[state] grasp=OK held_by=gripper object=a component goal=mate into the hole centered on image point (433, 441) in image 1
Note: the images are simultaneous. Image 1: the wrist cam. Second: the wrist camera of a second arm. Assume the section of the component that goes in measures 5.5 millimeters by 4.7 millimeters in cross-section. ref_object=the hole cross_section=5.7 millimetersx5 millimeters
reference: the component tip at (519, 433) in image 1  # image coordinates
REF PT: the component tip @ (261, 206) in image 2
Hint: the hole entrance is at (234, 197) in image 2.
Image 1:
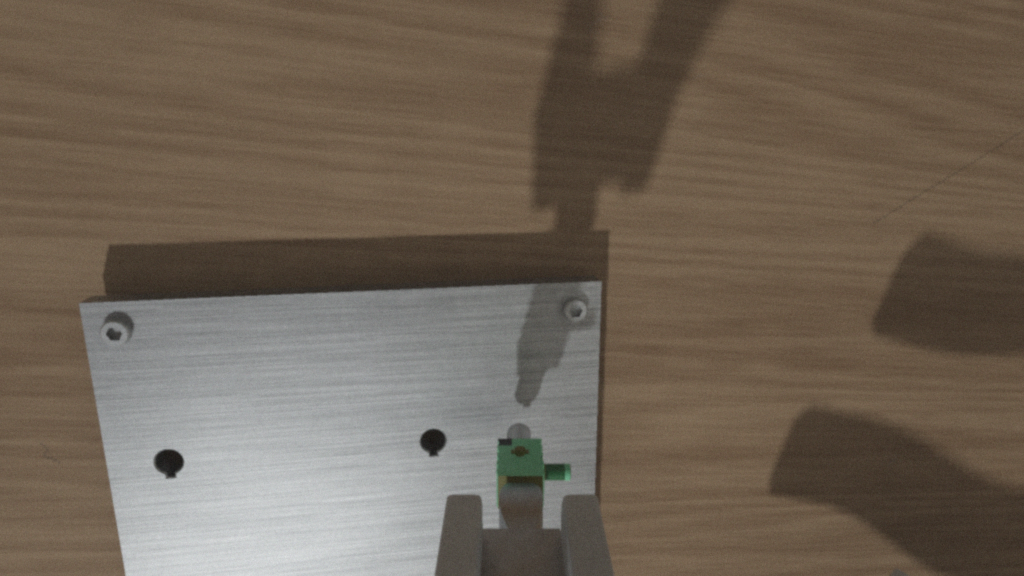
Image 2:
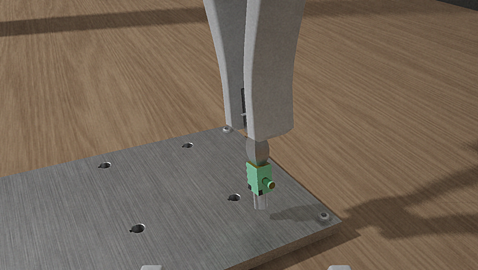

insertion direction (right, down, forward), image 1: [-0.16, -0.24, 0.96]

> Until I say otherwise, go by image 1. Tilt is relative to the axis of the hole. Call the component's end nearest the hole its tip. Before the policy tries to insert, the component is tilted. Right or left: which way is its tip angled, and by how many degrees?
Right, 10 degrees

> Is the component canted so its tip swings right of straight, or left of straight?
Right
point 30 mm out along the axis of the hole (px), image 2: (237, 137)
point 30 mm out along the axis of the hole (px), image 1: (442, 529)
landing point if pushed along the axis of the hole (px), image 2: (260, 217)
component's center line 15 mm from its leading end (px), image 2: (259, 173)
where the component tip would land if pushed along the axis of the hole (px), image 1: (514, 420)
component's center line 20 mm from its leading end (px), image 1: (520, 493)
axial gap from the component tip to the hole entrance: 5.6 mm

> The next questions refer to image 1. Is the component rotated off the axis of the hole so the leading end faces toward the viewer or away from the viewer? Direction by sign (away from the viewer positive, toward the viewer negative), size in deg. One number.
-1

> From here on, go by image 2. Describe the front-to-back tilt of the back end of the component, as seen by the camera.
Leaning away from the camera
